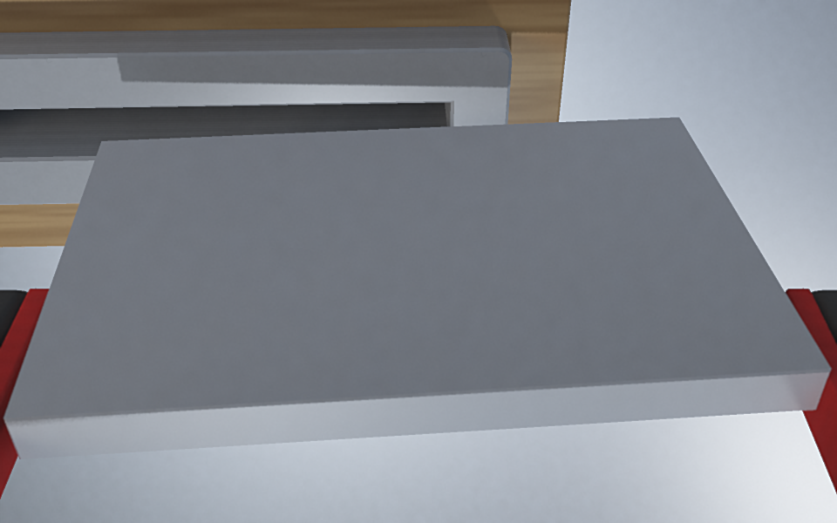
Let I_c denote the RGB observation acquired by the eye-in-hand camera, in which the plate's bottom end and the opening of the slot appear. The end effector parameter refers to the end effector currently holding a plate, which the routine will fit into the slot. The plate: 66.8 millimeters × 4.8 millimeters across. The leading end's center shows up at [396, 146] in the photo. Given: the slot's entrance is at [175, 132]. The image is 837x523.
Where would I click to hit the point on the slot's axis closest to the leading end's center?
[163, 169]

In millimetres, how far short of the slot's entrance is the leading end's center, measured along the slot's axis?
8 mm

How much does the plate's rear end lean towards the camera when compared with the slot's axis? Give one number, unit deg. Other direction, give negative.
+1

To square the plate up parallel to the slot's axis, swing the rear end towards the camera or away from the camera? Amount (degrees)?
away, 1 deg

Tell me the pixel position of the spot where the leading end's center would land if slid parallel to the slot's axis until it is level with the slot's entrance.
[395, 110]

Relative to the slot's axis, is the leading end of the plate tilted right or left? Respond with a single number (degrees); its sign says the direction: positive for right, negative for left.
-3

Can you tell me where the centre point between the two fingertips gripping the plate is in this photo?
[419, 310]

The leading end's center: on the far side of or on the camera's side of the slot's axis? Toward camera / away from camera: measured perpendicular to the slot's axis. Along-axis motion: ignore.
camera's side

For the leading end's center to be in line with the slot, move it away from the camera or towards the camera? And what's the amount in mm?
away, 9 mm

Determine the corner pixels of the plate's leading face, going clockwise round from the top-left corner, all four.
[101, 140], [678, 116], [672, 151], [110, 176]

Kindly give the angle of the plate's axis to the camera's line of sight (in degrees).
31 deg

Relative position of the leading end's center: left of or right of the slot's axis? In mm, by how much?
right, 26 mm

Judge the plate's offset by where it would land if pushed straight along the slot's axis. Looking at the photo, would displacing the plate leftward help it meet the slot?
Yes

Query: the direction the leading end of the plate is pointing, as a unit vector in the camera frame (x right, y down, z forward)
[-0.08, -0.61, 0.79]
